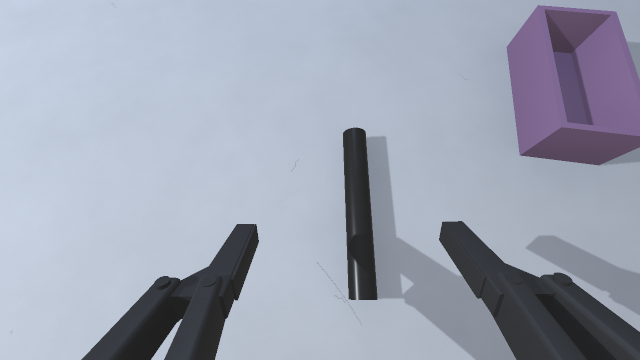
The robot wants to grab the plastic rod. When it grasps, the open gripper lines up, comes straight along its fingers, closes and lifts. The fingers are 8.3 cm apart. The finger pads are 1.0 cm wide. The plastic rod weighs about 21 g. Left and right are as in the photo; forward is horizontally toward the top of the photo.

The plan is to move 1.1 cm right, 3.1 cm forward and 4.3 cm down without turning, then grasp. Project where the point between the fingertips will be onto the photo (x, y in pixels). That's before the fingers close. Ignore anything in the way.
(358, 196)

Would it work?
Yes.

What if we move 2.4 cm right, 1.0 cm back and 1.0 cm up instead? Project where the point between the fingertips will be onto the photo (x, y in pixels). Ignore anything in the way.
(408, 251)

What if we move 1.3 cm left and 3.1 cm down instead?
(321, 242)

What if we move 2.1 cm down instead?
(346, 239)

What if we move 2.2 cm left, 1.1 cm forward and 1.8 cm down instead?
(303, 218)

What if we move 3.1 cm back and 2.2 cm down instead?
(347, 303)

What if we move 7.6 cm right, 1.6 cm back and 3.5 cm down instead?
(484, 273)

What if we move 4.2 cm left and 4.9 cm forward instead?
(264, 138)
